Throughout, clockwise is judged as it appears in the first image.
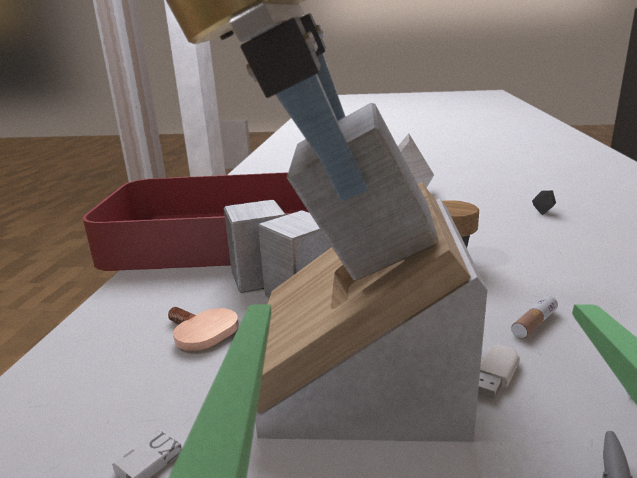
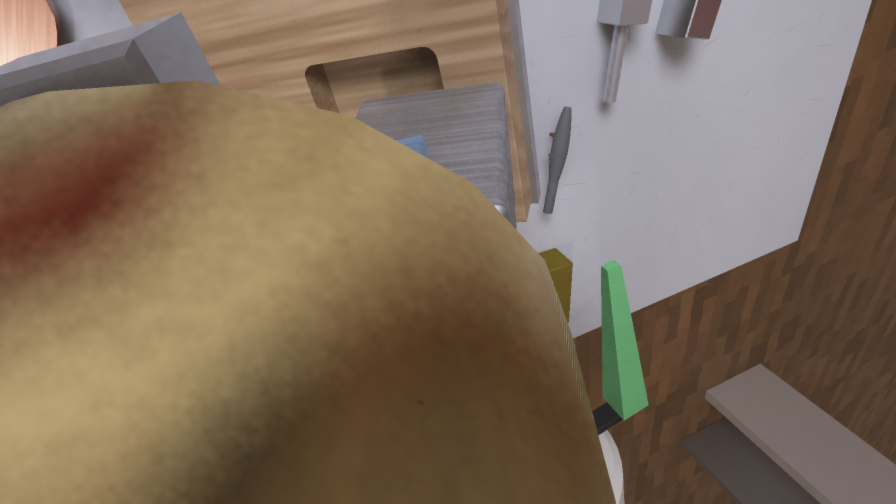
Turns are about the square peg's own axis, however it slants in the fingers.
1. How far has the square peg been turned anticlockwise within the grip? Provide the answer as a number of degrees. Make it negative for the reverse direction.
-3
